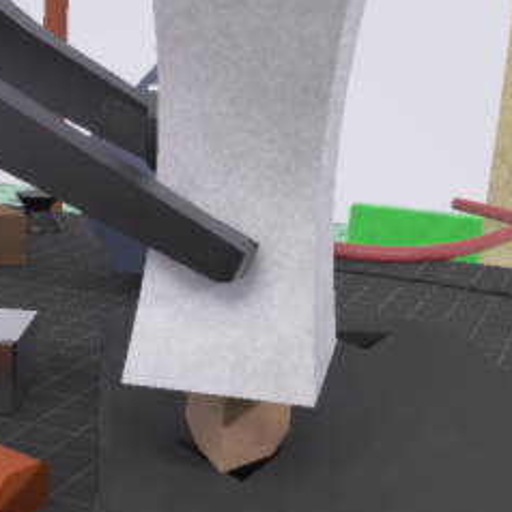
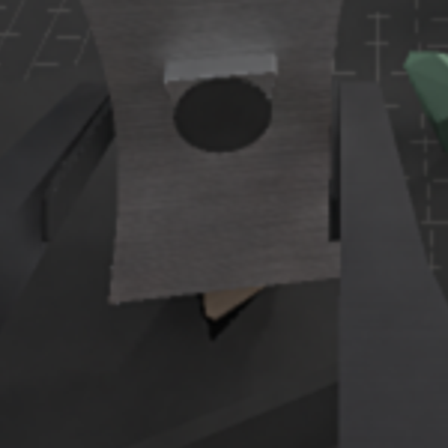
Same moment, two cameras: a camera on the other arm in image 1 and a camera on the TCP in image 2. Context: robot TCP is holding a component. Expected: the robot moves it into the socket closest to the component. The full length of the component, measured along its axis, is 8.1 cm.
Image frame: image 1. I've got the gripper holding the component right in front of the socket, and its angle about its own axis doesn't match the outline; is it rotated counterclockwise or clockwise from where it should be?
It's rotated 15.5° clockwise from where it should be.
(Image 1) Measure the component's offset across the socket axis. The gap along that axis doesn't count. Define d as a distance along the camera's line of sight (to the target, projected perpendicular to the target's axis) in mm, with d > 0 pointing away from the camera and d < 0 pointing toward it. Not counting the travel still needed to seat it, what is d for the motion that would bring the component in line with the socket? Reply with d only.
1
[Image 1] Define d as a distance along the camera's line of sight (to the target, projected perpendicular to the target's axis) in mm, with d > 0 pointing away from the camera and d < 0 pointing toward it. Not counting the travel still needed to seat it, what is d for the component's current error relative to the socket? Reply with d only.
-1
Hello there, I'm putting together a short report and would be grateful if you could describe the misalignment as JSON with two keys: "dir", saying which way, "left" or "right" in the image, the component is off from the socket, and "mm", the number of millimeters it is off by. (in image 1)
{"dir": "left", "mm": 1}
